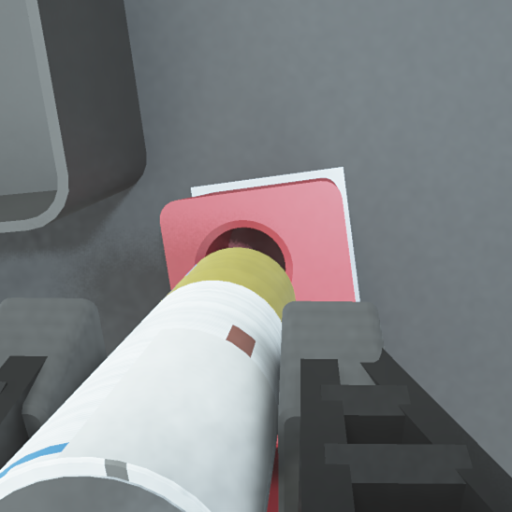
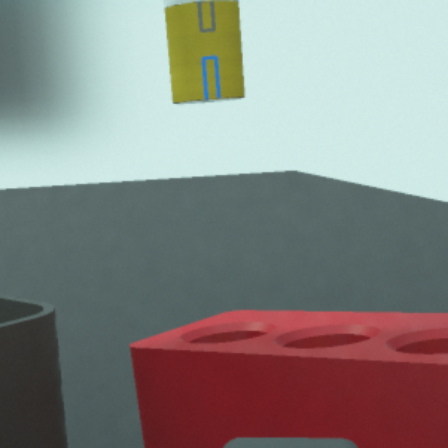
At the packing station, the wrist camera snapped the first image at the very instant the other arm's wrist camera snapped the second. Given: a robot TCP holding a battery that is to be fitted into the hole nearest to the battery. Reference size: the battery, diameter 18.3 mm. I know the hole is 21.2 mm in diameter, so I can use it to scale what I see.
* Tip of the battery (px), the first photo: (238, 303)
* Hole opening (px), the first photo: (243, 269)
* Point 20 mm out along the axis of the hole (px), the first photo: (231, 284)
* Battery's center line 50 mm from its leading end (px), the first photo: (158, 468)
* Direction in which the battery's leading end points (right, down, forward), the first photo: [0.03, -0.18, 0.98]
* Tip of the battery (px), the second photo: (208, 101)
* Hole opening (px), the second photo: (227, 332)
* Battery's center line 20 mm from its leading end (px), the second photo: (202, 17)
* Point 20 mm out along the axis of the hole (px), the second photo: (218, 255)
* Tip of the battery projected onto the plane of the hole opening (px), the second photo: (235, 325)
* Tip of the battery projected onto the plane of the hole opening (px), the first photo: (270, 253)
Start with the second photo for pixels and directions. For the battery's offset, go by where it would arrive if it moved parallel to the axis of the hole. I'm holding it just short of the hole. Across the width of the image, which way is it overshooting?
To the right.
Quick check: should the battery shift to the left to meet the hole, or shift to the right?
It should shift to the left.
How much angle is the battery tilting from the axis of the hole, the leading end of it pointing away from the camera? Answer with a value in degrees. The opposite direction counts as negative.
1.9
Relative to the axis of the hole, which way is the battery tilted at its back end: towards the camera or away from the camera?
Towards
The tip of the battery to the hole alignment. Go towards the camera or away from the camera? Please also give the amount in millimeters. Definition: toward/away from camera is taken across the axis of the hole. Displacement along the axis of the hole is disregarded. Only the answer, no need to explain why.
Towards, 7.7 mm
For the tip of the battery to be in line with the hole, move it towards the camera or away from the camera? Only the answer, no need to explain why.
Towards
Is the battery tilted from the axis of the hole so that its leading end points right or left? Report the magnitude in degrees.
Left, 2.4 degrees
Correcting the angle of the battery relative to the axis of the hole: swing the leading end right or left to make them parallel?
Right
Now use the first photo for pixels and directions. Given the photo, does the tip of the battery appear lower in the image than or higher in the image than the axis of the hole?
Higher
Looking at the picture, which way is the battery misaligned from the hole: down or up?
Up
